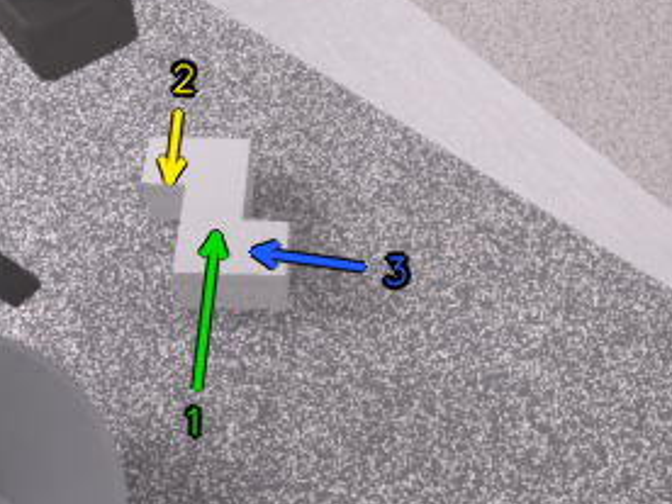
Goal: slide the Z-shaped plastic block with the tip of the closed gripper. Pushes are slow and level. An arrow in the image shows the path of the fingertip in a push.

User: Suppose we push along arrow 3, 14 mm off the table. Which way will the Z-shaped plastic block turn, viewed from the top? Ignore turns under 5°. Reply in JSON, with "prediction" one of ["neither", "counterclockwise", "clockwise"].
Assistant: {"prediction": "clockwise"}

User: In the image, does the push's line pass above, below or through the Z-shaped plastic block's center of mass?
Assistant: Below it

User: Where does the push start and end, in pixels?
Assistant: From (362, 267) to (254, 251)
